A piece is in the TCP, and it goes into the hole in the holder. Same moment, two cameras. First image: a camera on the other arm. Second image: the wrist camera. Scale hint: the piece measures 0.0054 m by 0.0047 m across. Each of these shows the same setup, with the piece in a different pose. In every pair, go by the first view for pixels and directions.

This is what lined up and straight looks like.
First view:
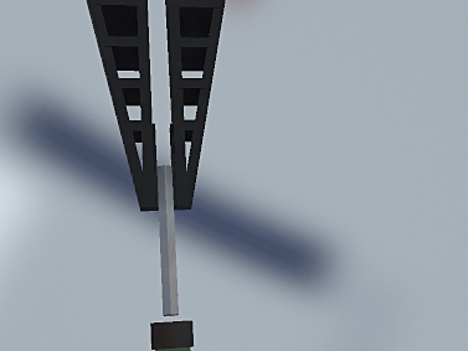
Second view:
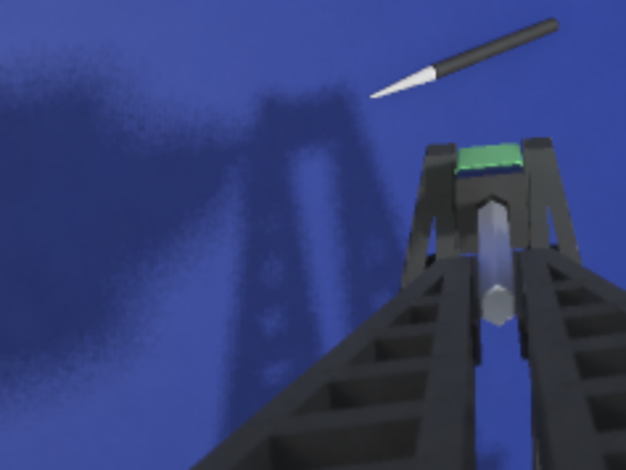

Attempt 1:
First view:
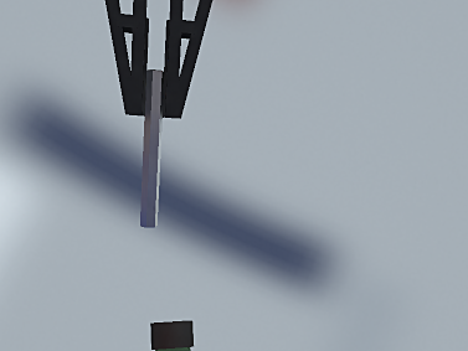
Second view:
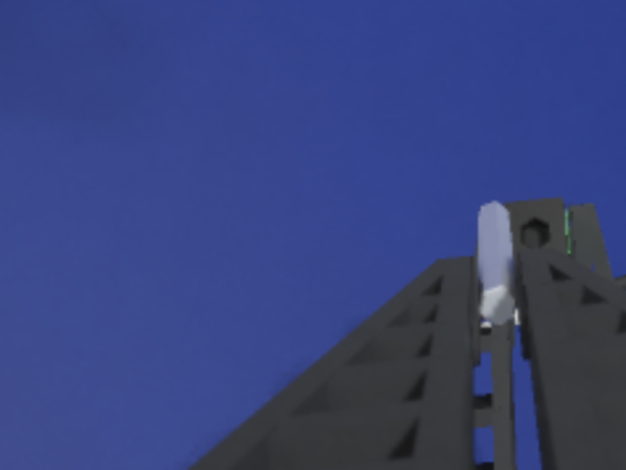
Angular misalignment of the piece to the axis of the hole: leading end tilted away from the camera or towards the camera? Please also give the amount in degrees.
Away, 23 deg

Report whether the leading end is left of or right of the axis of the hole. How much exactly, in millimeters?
Left, 6 mm

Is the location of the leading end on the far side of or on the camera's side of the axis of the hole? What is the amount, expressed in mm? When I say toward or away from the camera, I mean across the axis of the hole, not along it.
Camera's side, 1 mm

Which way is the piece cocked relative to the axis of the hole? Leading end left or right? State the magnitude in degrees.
Left, 5 deg
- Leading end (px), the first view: [148, 226]
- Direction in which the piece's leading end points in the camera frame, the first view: [-0.07, 0.98, 0.16]

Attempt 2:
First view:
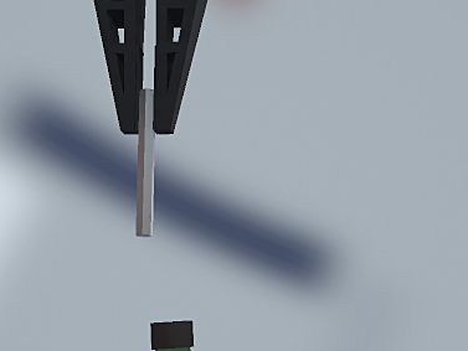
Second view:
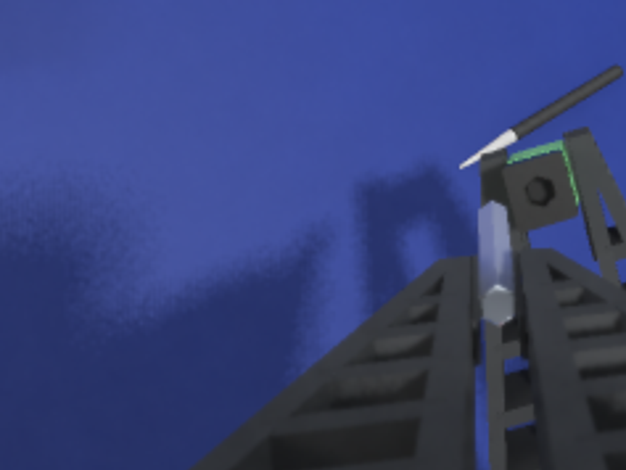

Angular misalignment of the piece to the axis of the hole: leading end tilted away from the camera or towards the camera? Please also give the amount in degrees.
Away, 7 deg

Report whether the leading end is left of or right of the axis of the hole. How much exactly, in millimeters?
Left, 7 mm

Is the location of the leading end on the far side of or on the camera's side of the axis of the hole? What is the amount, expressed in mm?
Far side, 1 mm

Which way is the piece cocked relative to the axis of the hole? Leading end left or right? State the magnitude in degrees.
Left, 3 deg
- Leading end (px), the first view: [144, 236]
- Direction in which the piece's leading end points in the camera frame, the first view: [-0.01, 0.99, -0.11]

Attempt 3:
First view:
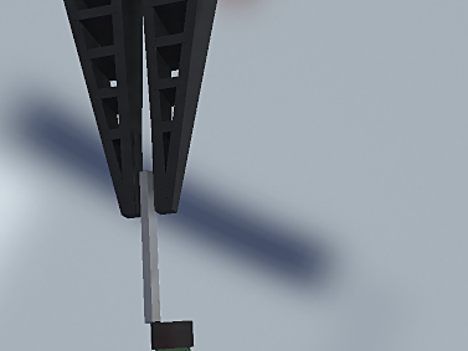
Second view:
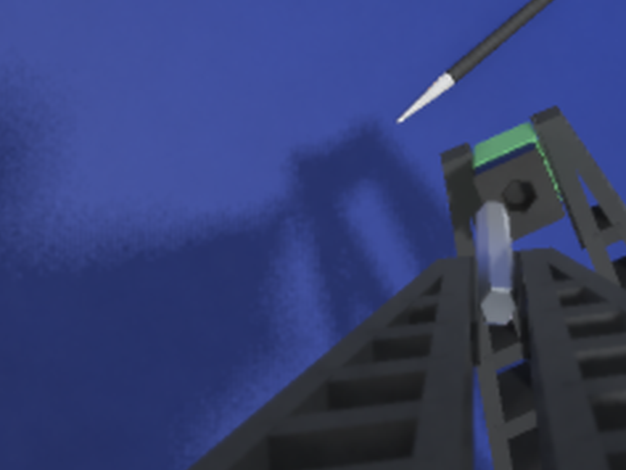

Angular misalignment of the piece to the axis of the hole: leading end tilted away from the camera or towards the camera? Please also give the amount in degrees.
0 deg

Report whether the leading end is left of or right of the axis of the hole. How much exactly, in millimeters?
Left, 5 mm

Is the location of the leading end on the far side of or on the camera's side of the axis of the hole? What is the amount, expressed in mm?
Camera's side, 1 mm

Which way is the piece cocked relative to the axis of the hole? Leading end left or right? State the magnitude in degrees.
0 deg
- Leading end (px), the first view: [152, 323]
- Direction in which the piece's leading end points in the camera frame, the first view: [0.07, 0.97, -0.22]
